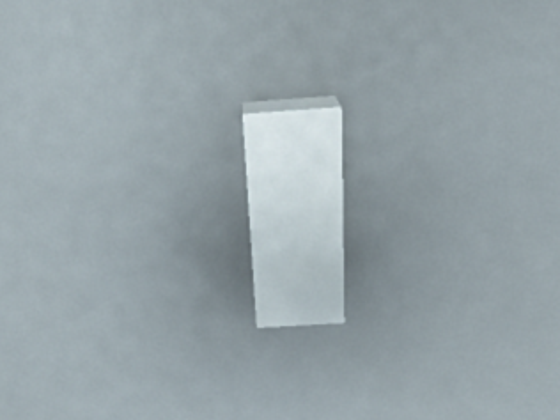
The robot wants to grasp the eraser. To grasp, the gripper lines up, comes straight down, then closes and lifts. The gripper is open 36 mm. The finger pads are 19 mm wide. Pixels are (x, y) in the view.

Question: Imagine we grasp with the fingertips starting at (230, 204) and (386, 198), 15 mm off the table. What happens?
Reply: The fingers miss it, and close on air.
